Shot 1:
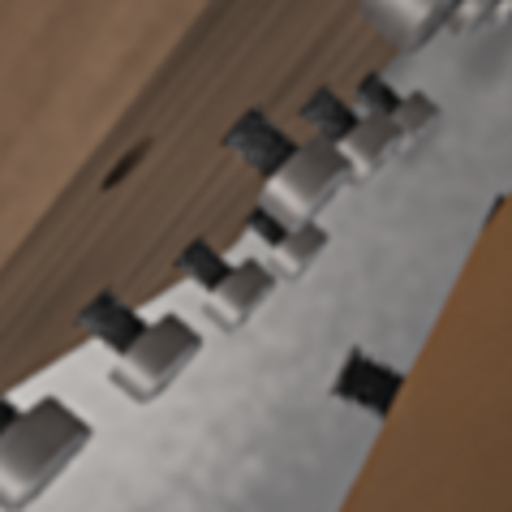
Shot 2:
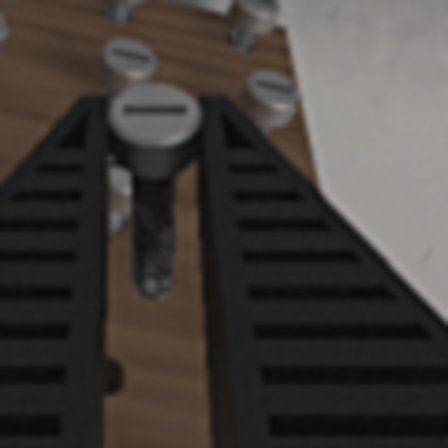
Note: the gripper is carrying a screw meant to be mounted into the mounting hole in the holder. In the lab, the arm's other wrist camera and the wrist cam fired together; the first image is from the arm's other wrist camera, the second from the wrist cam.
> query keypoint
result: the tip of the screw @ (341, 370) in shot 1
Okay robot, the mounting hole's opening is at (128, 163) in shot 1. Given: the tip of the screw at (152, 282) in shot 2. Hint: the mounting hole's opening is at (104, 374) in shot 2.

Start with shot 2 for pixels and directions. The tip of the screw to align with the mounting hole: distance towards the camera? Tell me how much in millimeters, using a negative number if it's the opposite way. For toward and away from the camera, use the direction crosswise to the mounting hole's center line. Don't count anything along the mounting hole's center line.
-3.9
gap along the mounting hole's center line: 27.2 mm
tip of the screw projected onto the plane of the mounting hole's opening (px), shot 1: (108, 169)
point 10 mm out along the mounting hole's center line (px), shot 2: (121, 334)
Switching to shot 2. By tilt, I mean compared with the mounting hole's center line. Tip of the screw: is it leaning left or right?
Right.
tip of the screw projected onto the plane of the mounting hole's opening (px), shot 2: (102, 399)
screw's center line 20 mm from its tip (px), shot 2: (153, 173)
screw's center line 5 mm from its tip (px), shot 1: (390, 394)
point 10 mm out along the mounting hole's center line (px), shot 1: (212, 236)
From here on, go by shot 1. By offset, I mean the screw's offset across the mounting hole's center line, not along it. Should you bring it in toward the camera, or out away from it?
Out away from it
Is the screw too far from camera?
No
